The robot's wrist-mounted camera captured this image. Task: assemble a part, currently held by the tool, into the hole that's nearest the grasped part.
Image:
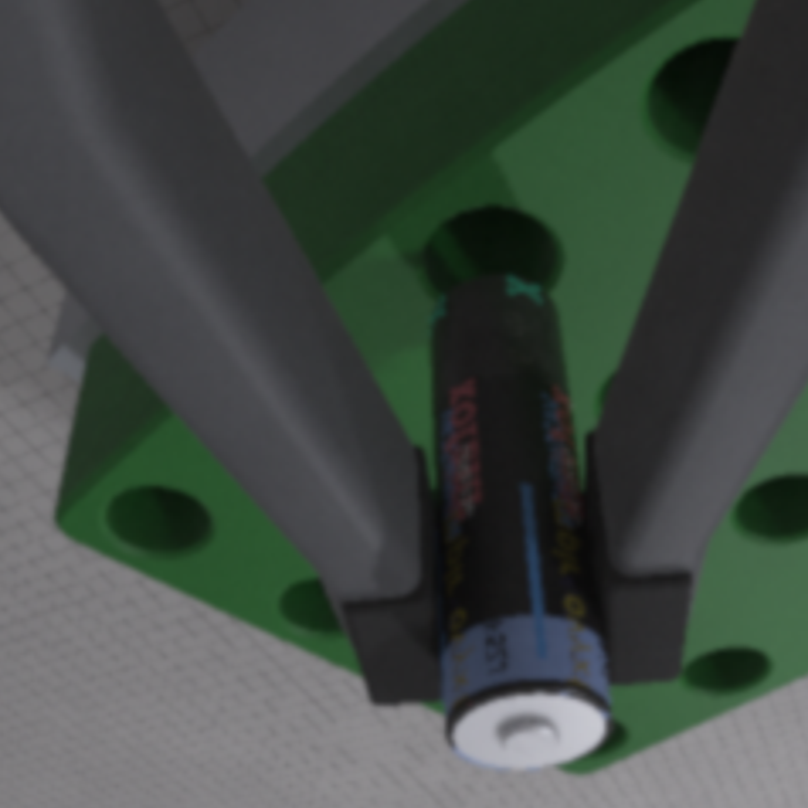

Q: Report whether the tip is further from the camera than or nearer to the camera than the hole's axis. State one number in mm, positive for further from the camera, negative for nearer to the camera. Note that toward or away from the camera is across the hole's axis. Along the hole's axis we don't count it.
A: +4.1

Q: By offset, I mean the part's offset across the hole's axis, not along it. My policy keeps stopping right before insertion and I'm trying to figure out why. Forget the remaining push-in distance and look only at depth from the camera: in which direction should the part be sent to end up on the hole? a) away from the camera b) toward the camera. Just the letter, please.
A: b

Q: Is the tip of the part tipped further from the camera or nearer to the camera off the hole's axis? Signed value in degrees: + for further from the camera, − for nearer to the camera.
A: 0.0

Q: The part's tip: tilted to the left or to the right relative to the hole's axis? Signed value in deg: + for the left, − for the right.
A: 0.0
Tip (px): [494, 323]
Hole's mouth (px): [490, 263]
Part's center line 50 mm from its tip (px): [519, 618]
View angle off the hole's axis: 39.6°
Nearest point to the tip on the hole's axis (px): [493, 301]
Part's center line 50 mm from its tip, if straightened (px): [519, 618]
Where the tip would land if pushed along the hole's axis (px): [491, 285]
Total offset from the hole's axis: 4.1 mm
